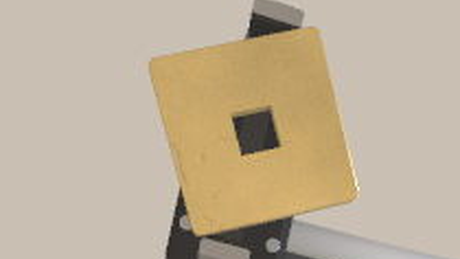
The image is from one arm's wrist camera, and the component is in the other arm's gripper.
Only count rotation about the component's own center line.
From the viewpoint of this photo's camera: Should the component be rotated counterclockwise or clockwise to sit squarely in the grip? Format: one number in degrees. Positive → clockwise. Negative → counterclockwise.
28
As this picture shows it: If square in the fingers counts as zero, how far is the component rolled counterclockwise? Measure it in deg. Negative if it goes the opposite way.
28
